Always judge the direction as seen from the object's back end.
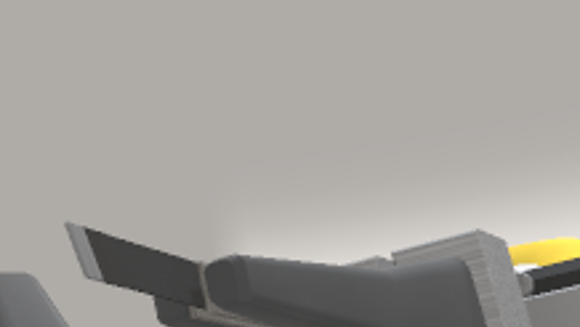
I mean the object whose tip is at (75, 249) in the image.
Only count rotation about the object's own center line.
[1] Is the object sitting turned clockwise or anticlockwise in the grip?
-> Clockwise

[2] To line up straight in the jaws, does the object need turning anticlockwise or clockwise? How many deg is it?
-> 12° anticlockwise

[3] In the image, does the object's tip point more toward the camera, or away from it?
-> Toward
